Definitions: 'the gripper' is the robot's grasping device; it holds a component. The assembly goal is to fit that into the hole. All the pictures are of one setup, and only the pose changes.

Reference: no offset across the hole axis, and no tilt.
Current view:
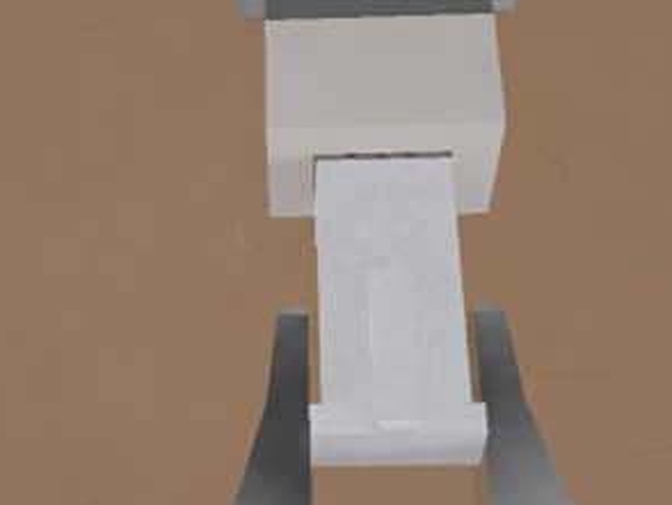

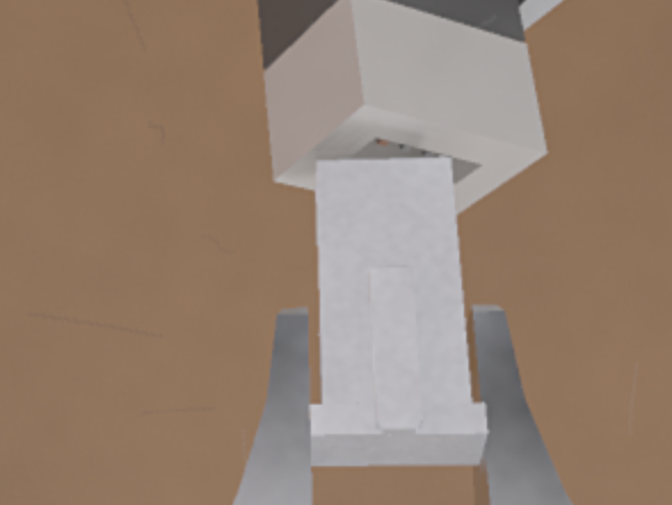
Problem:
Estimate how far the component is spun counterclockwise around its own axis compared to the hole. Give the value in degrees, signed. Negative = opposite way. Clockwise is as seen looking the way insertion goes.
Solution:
33
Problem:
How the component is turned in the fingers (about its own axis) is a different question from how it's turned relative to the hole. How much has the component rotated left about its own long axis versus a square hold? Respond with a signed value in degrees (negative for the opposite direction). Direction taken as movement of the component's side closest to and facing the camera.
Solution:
0
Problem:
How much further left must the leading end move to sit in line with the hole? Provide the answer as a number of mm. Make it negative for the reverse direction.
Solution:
-2.0
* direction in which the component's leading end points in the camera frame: [0.02, -0.86, 0.50]
